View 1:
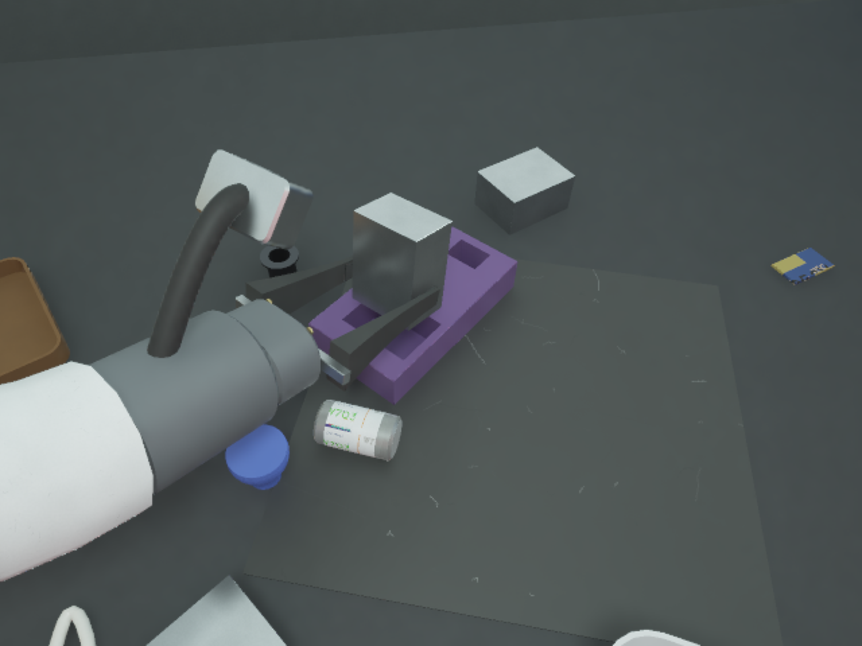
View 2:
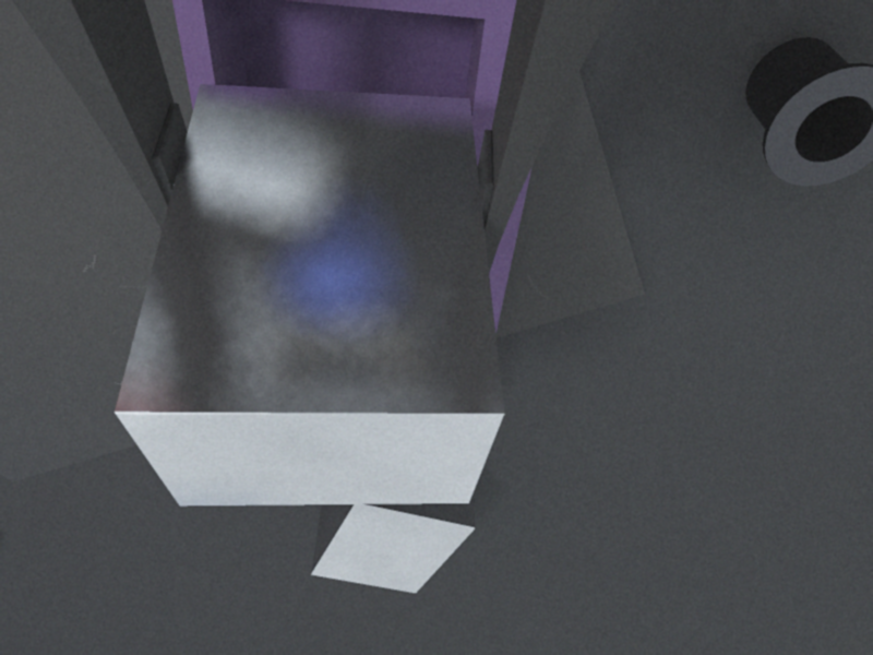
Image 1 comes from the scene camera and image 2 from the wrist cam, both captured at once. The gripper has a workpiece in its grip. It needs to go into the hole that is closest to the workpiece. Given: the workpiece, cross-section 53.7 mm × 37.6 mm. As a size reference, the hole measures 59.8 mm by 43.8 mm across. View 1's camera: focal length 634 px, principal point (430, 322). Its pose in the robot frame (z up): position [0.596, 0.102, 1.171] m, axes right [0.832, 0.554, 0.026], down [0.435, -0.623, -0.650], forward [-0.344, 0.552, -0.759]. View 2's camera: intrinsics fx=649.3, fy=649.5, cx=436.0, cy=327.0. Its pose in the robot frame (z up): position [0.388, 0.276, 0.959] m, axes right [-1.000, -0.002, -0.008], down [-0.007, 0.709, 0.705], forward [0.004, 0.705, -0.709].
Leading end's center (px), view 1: (396, 302)
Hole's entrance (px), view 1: (391, 321)
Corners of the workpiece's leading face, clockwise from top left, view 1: (351, 298), (385, 277), (441, 307), (408, 330)
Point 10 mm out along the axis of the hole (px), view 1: (391, 313)
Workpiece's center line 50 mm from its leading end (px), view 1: (400, 244)
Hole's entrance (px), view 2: (345, 104)
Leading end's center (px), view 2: (340, 162)
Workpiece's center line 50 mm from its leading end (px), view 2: (329, 351)
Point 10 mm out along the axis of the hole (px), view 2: (341, 124)
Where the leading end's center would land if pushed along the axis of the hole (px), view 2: (347, 129)
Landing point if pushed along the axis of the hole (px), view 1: (396, 316)
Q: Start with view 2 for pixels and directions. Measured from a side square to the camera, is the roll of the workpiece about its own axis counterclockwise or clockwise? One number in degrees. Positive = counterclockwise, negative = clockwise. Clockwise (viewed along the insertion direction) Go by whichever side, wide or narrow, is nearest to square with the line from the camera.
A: 4
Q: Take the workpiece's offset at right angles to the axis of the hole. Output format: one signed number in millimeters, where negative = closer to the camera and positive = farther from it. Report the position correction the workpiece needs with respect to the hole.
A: -6
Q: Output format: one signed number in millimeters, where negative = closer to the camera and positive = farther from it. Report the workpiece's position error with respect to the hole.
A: 6
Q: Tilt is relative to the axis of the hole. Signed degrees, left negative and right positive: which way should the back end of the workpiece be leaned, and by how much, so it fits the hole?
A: -6°
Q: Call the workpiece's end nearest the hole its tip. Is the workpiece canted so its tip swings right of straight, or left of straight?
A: Left
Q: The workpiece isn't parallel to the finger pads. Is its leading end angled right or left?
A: Left
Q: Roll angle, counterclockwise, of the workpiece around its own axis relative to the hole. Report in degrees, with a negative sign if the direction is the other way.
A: 0
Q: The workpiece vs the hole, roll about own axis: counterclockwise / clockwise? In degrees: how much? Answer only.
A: 0°
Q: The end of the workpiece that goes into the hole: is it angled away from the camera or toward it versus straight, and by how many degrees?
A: Toward the camera, 10°
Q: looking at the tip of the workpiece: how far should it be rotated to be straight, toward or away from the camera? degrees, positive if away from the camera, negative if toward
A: +10°
